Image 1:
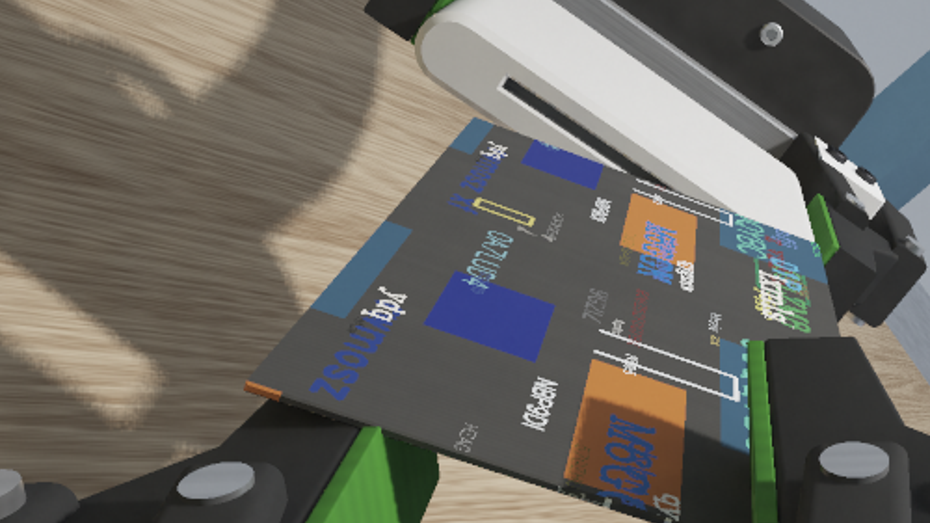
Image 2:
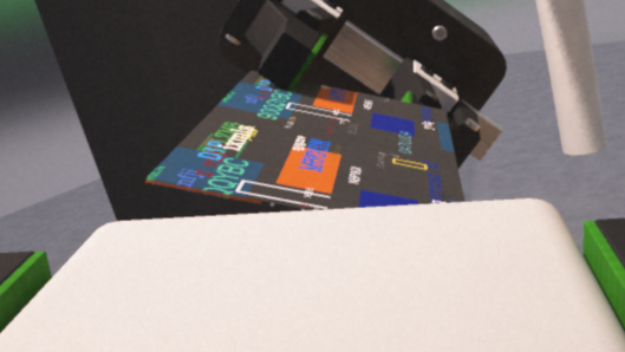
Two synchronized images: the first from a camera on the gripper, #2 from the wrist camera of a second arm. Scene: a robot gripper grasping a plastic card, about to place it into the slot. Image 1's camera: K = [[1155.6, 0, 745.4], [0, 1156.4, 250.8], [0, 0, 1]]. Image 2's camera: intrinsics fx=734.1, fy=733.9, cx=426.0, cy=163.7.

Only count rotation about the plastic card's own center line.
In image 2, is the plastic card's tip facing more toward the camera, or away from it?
Toward

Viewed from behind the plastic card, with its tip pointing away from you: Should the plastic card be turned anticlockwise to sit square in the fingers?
Yes

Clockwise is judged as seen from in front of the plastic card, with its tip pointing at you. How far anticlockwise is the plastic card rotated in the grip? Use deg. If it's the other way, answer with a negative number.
23
